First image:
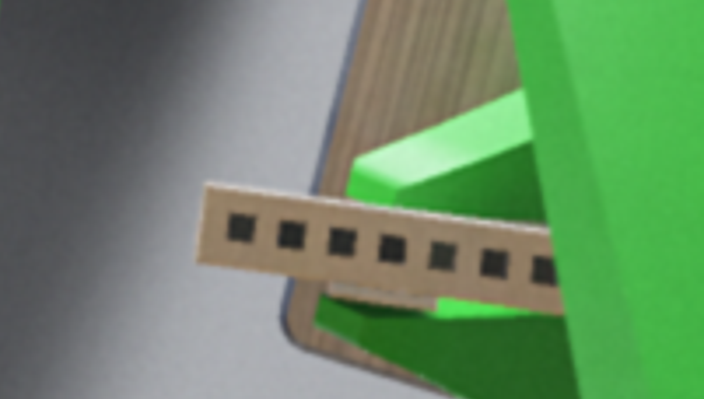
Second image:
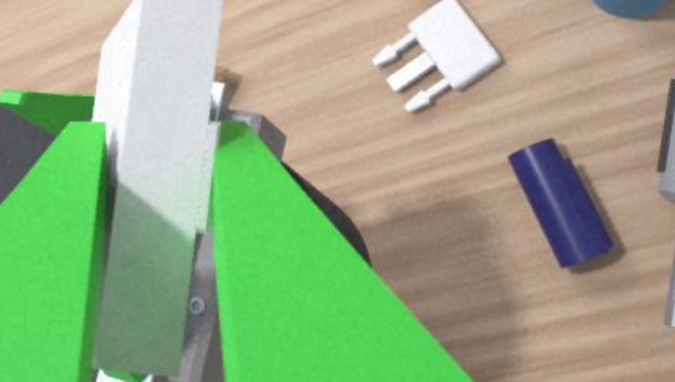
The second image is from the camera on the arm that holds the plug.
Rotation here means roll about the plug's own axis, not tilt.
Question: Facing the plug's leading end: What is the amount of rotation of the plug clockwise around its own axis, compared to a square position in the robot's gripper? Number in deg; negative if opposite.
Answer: -7
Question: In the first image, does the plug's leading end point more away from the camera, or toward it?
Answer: toward
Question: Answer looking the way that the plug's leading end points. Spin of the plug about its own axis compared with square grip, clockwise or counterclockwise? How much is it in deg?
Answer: clockwise, 7 deg
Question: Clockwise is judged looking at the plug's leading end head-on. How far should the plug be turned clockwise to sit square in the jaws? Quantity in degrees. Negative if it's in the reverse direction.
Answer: 7
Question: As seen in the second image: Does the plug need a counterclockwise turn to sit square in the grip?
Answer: yes
